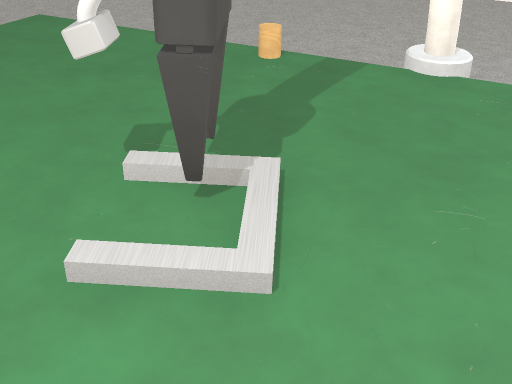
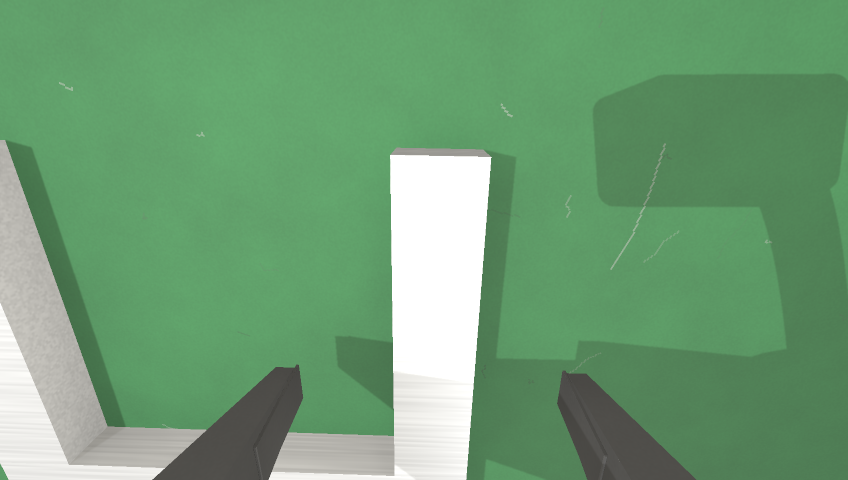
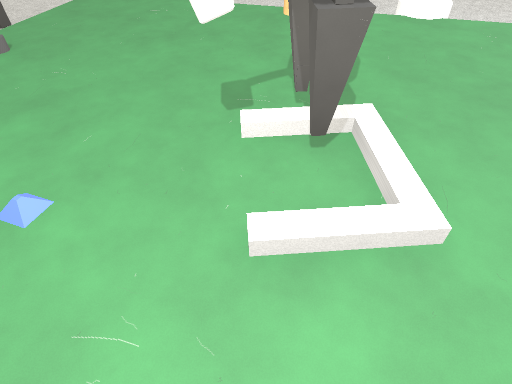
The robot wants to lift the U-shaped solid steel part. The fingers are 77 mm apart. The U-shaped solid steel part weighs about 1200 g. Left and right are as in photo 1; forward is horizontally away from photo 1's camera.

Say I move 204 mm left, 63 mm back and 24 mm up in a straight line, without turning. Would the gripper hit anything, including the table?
No.
